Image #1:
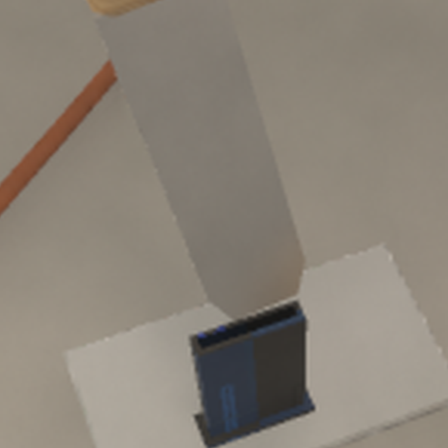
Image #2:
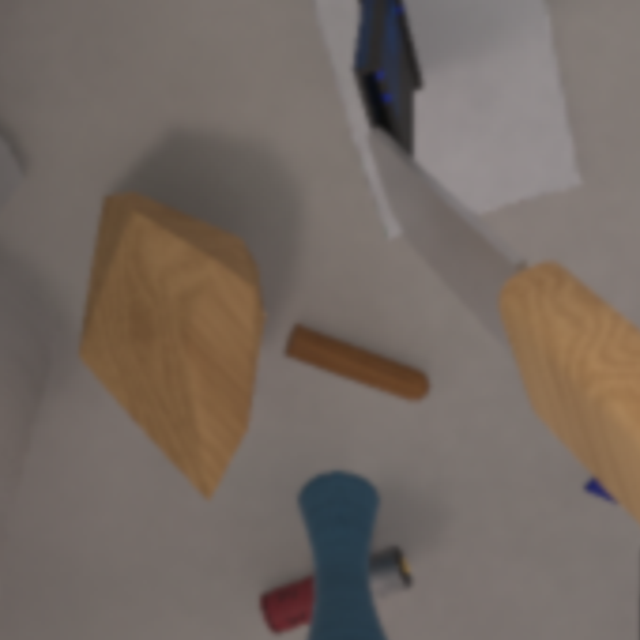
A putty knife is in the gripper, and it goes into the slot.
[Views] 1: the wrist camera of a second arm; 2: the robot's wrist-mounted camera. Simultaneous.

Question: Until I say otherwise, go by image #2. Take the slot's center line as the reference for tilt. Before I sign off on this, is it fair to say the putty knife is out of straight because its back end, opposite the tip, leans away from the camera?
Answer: No

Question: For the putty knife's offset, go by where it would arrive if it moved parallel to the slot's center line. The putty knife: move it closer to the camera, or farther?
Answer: Closer

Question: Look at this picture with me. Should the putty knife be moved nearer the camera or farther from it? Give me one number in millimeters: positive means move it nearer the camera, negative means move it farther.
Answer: +4.0 mm

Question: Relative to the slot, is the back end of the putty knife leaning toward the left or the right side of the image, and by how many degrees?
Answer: Toward the right side, 16 degrees
